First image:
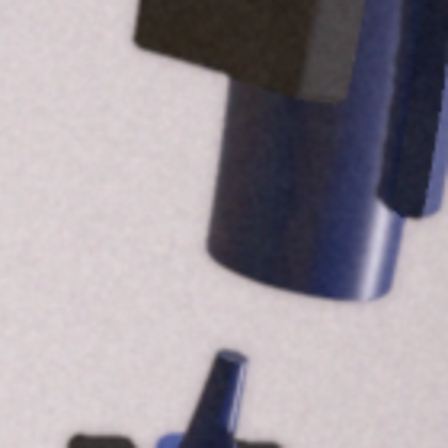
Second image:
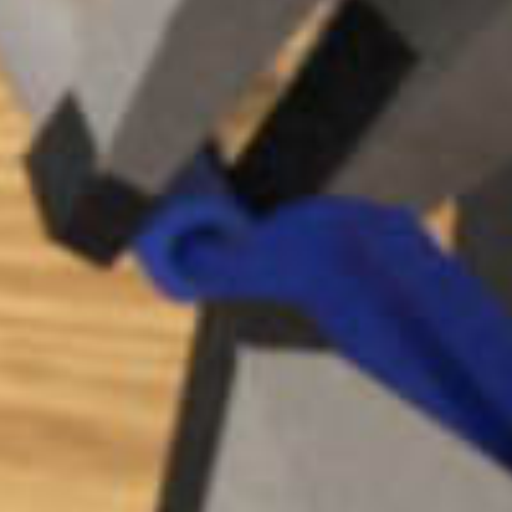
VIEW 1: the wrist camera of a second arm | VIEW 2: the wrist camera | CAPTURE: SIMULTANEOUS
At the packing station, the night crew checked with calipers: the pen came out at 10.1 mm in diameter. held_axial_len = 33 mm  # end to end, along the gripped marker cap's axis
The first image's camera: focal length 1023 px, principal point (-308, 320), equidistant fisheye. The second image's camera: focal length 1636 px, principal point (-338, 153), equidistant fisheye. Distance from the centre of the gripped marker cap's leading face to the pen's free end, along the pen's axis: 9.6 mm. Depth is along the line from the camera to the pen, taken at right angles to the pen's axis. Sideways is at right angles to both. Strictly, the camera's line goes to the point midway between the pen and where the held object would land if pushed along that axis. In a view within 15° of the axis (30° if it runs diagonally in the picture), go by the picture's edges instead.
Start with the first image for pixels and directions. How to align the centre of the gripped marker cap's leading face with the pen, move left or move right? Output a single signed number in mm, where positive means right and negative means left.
-3
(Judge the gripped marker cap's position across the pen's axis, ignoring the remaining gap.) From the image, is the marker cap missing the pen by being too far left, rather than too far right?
No
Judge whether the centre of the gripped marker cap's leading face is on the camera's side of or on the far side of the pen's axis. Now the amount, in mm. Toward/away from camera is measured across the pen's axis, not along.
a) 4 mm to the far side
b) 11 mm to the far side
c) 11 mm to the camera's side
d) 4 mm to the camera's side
d
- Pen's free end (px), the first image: (232, 355)
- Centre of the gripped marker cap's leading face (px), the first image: (297, 269)
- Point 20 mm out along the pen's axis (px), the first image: (285, 119)
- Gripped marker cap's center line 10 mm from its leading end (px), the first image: (320, 140)
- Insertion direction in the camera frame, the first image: [-0.06, 0.92, 0.39]
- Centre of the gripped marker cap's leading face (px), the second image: (314, 300)
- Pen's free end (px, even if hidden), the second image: (237, 306)
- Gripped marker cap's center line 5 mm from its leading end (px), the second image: (341, 336)
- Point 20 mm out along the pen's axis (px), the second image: (330, 444)
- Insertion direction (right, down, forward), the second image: [0.02, -0.35, 0.94]
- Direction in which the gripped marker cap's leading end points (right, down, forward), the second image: [0.00, -0.39, 0.92]
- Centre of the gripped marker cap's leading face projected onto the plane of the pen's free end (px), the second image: (269, 242)
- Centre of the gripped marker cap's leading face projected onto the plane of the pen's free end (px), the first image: (267, 382)
